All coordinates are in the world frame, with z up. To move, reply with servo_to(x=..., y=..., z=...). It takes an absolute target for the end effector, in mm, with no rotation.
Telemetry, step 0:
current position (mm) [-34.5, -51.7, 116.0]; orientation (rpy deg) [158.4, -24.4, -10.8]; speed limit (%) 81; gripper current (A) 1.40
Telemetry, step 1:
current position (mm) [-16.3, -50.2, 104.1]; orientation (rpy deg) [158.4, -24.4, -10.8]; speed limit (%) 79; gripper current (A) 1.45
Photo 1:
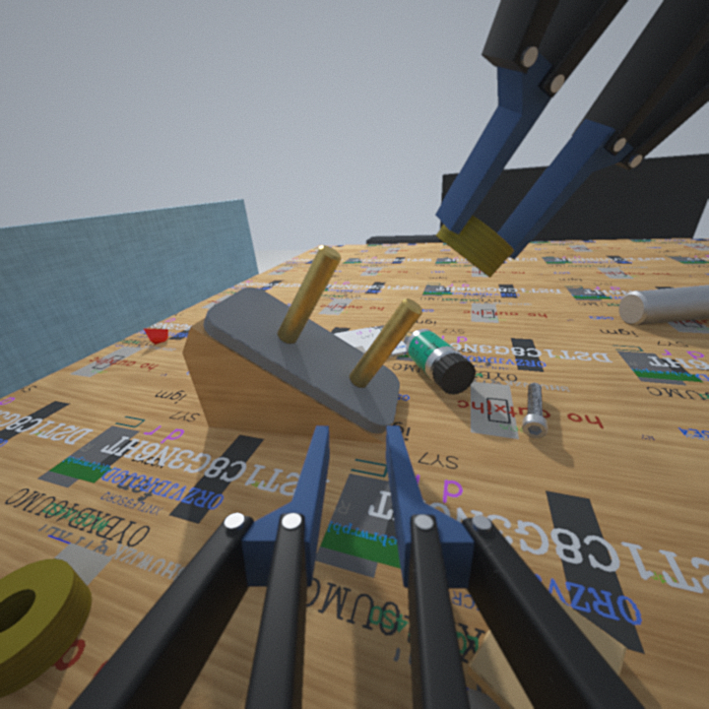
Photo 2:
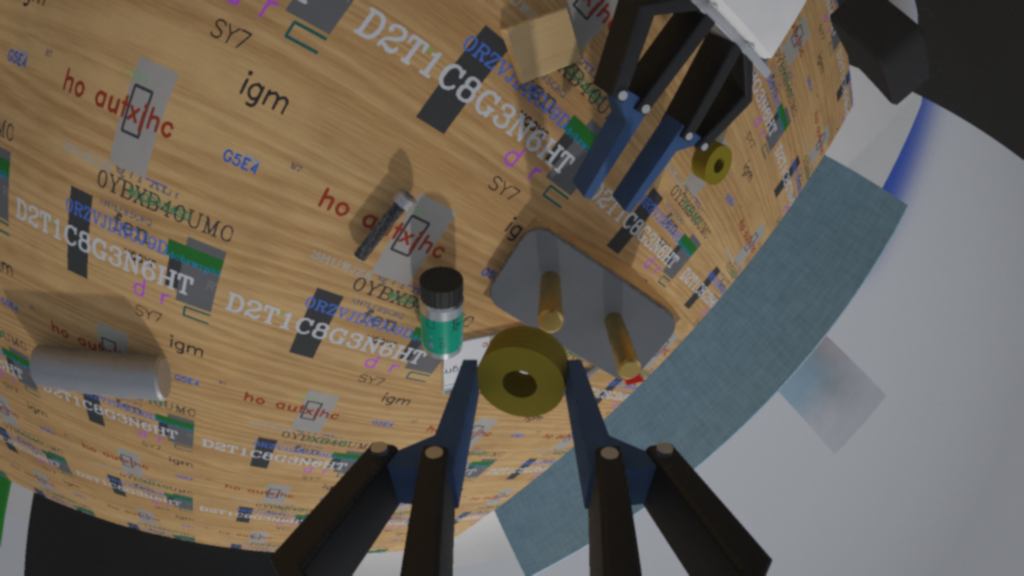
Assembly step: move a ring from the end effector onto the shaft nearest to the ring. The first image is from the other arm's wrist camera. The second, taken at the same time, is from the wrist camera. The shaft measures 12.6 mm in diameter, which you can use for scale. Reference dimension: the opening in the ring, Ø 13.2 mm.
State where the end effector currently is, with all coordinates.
[-16.3, -50.2, 104.1]

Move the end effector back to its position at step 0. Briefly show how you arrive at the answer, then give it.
Now at [-16.3, -50.2, 104.1]
Move by [-18.2, -1.5, 11.9]
x: -16.3 - 18.2 = -34.5
y: -50.2 - 1.5 = -51.7
z: 104.1 + 11.9 = 116.0
Answer: servo_to(x=-34.5, y=-51.7, z=116.0)
